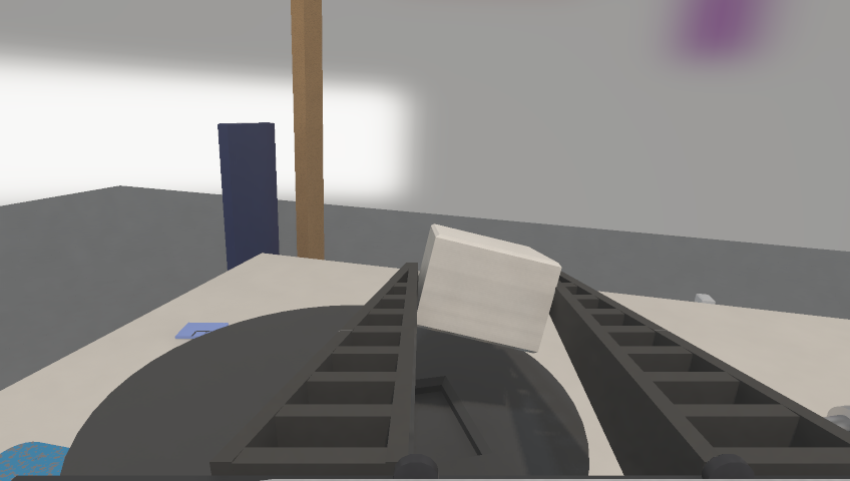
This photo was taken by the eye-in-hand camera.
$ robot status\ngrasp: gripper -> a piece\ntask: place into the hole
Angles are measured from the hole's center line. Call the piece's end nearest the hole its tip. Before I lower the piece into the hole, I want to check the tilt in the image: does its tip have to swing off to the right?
Yes
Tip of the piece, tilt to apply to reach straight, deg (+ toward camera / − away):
-9.5°
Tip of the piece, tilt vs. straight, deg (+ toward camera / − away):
9.5°
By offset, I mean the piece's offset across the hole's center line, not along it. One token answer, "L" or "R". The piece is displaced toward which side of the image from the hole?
R
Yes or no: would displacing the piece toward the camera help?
Yes
